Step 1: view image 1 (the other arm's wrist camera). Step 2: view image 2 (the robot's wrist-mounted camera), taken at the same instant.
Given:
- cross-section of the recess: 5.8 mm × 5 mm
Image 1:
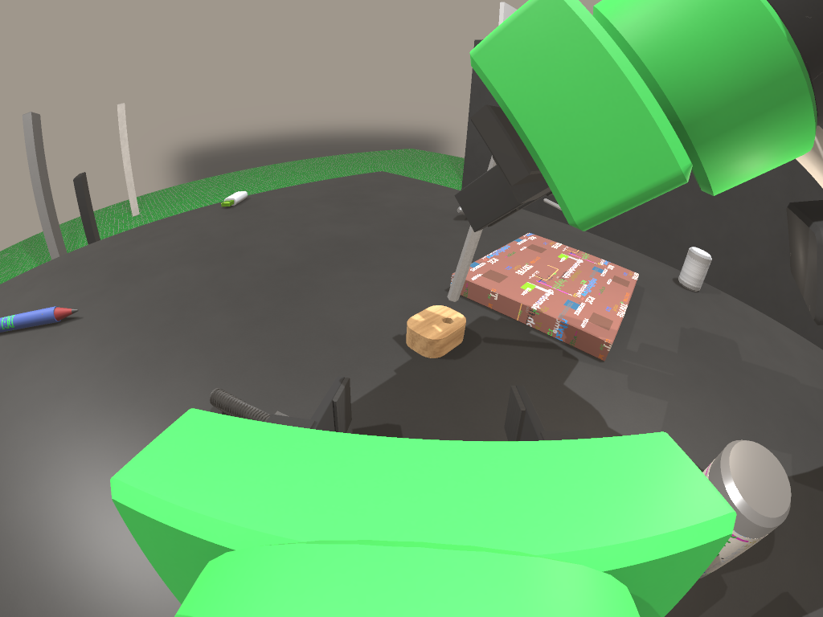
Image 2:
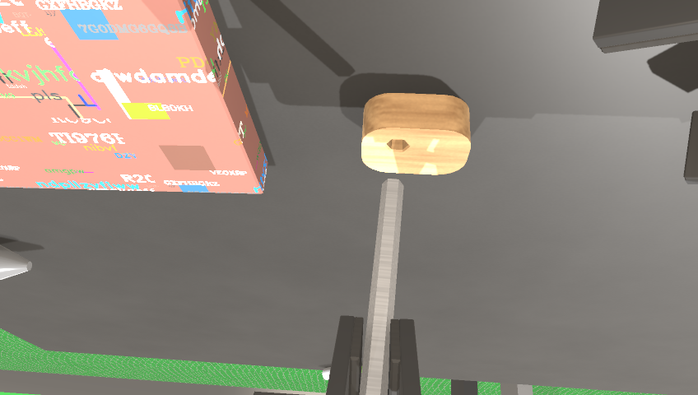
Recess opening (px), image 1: (448, 319)
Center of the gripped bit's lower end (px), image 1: (452, 299)
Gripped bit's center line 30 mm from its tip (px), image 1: (471, 243)
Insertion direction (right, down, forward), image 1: [-0.05, 0.84, 0.54]
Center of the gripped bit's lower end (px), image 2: (393, 183)
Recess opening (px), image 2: (397, 145)
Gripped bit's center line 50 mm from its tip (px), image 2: (374, 378)
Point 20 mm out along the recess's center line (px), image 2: (395, 214)
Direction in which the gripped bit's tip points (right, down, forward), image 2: [0.12, -0.79, 0.61]
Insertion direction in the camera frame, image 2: [0.07, -0.88, 0.47]
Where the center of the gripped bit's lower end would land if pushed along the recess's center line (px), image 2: (394, 144)
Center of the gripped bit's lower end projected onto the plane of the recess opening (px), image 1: (449, 319)
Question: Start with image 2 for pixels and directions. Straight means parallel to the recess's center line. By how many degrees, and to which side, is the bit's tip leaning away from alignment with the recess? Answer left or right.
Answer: 3 degrees, right
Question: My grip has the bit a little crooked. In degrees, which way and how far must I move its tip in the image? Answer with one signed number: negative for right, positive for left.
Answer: 3°
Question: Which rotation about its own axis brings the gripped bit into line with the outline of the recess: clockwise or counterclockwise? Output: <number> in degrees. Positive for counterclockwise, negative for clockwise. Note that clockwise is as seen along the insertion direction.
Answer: -1
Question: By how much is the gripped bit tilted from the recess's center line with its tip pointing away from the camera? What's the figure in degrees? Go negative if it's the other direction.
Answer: 10
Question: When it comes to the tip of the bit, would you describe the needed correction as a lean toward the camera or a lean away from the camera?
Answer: Toward
